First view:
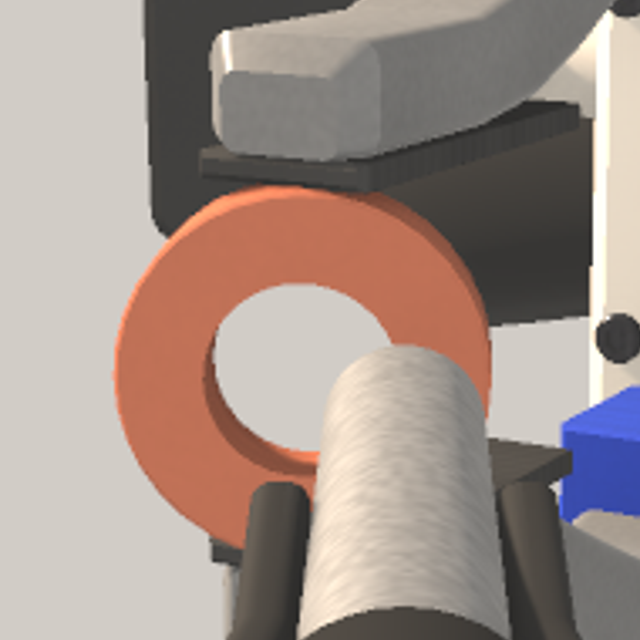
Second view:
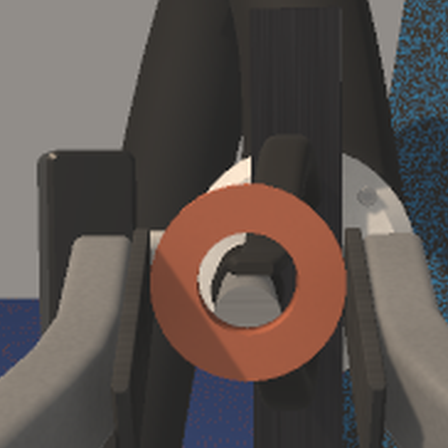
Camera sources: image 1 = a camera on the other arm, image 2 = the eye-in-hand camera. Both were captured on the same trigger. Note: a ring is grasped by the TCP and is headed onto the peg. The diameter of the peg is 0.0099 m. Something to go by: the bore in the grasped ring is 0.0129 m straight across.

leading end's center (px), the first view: (301, 381)
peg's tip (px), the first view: (404, 423)
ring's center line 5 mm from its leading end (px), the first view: (307, 363)
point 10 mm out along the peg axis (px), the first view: (404, 383)
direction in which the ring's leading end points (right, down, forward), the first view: [-0.04, 0.29, -0.96]
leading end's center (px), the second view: (247, 278)
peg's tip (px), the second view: (247, 320)
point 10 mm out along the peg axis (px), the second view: (247, 328)
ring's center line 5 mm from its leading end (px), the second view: (248, 282)
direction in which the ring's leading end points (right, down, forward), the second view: [-0.01, -0.10, 0.99]
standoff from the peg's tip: 11 mm
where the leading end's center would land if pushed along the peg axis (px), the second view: (247, 273)
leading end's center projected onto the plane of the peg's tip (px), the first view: (294, 425)

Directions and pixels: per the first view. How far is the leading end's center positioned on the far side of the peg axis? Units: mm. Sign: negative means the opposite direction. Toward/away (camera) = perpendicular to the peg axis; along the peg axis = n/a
+1

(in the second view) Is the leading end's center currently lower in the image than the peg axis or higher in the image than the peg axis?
higher

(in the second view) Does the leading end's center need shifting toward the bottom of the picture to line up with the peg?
yes
